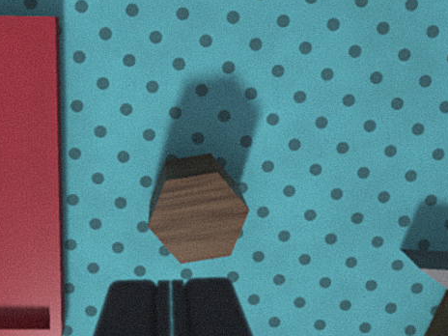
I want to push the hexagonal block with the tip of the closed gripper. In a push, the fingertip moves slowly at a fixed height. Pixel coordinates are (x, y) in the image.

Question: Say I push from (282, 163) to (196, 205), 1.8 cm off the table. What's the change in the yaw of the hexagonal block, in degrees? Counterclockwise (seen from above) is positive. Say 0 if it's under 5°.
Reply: 0
